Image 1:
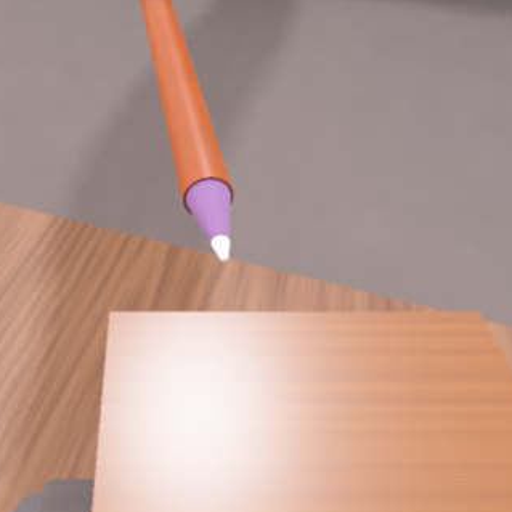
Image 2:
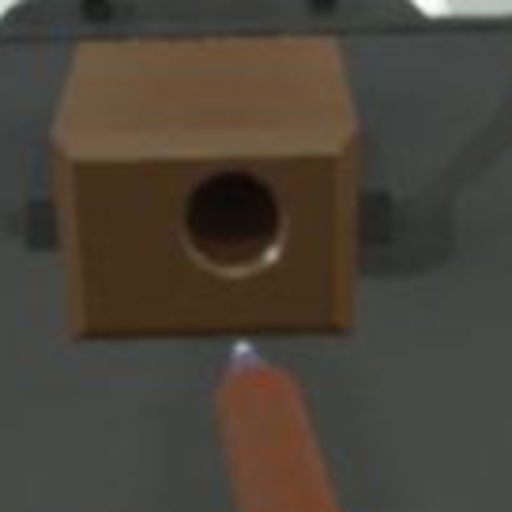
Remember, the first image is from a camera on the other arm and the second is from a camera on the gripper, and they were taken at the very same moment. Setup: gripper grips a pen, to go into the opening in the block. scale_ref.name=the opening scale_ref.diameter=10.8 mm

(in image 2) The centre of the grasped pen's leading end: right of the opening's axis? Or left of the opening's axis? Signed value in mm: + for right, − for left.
0.6
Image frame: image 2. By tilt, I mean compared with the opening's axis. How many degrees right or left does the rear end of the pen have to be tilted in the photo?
6° left.
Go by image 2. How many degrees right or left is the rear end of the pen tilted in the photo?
6° right.
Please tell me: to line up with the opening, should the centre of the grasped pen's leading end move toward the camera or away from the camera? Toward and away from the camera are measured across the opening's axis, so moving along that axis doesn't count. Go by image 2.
Toward
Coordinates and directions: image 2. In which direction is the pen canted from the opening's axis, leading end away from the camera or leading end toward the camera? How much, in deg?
1 degree away
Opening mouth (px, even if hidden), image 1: [251, 367]
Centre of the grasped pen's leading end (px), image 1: [224, 259]
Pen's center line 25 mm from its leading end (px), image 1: [197, 156]
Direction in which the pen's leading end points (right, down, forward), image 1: [0.10, 0.50, -0.86]
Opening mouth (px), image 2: [233, 224]
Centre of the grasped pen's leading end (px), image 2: [241, 347]
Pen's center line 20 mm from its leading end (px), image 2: [265, 432]
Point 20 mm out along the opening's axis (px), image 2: [234, 292]
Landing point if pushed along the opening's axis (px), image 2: [239, 267]
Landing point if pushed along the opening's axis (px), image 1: [243, 401]
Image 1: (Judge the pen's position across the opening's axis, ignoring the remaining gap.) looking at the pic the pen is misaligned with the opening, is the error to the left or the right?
to the left
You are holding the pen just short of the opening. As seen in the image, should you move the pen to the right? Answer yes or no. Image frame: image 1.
Yes
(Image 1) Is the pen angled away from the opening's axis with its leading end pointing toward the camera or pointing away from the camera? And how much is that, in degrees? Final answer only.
2 degrees away
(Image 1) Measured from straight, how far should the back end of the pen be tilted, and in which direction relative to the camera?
2°, away from the camera
